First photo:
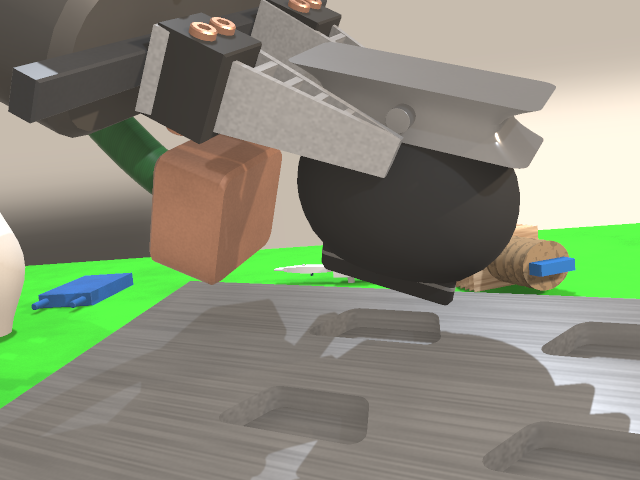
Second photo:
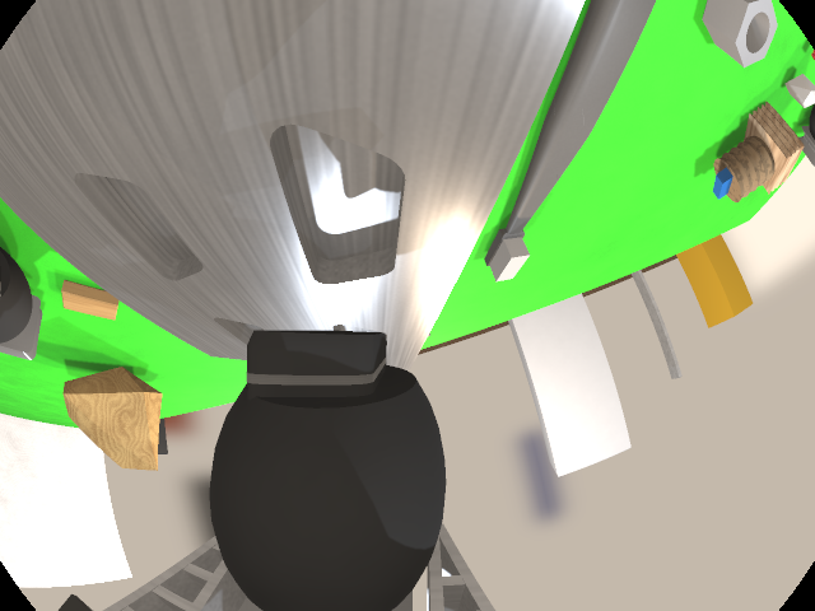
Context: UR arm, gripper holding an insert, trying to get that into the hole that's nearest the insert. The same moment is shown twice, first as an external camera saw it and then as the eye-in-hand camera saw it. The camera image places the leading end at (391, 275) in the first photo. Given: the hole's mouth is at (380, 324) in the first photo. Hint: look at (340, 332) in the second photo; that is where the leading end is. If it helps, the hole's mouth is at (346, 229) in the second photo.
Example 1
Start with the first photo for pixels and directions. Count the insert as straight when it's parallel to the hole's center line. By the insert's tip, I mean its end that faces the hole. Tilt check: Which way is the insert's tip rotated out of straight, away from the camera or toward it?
The tip is rotated 10° away from the camera.
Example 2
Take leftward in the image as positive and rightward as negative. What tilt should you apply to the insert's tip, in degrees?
-17°
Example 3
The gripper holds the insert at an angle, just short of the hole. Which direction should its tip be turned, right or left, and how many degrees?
Right, 17 degrees
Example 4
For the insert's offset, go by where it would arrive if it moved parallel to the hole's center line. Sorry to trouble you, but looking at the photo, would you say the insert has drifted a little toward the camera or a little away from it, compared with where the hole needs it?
toward
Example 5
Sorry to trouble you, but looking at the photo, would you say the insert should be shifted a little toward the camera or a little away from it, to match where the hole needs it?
away
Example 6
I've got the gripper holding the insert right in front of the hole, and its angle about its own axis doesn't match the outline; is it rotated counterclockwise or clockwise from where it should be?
It's rotated 5° counterclockwise from where it should be.
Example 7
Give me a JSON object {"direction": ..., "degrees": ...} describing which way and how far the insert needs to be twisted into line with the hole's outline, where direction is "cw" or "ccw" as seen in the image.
{"direction": "cw", "degrees": 5}
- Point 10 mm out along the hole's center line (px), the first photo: (373, 291)
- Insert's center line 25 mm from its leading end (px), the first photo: (404, 189)
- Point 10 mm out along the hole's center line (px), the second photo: (338, 284)
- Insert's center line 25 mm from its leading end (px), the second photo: (340, 477)
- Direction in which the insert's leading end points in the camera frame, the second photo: [0.03, -1.00, 0.08]
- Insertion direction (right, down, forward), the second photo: [0.00, -0.92, 0.40]
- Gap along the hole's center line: 15 mm
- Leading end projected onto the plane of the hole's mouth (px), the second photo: (348, 251)
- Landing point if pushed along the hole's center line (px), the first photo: (401, 326)
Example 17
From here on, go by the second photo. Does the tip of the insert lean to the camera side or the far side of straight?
It leans to the camera side, by 19°.
